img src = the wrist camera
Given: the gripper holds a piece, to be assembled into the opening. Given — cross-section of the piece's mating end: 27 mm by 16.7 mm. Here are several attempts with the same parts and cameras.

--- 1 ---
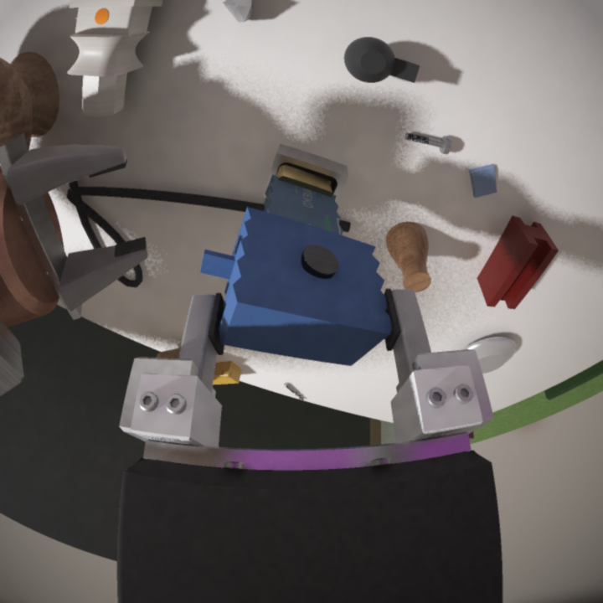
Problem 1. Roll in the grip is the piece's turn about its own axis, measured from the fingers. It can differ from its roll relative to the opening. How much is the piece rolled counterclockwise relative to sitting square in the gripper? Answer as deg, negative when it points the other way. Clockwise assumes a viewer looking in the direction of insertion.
-23.0
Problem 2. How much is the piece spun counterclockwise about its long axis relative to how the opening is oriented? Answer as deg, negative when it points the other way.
-4.0
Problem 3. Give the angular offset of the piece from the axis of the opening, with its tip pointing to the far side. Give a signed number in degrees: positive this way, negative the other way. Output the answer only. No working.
-1.1
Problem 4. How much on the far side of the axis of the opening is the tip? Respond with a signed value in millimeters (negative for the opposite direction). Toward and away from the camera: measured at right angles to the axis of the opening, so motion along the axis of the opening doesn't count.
-2
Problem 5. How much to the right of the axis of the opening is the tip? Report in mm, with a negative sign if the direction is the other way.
-2

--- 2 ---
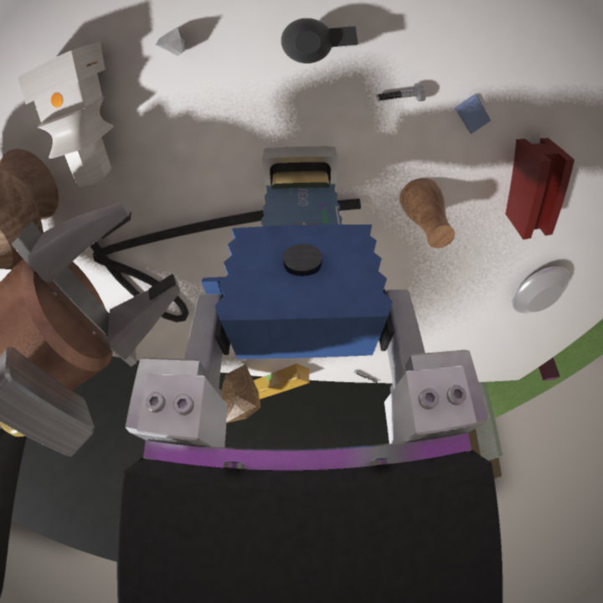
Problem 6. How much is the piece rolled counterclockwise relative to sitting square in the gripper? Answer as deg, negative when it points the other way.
0.0
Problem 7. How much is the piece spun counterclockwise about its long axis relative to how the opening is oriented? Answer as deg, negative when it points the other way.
0.0
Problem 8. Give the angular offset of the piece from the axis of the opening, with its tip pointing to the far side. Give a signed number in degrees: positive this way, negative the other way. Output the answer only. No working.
0.0
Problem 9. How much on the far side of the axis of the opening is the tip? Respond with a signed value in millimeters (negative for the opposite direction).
0
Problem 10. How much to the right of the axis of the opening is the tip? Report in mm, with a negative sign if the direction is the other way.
0

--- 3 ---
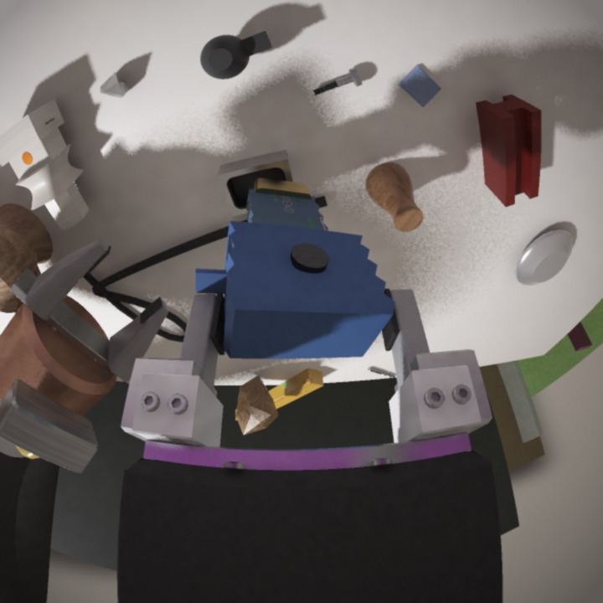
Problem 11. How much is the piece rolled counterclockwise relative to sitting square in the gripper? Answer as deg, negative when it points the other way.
-15.2
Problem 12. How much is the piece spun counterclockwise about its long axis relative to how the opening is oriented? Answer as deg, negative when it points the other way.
-24.1
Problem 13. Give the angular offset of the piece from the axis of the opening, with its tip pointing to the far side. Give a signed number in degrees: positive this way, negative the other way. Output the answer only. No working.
2.8
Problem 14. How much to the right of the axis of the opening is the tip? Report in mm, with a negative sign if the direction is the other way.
11
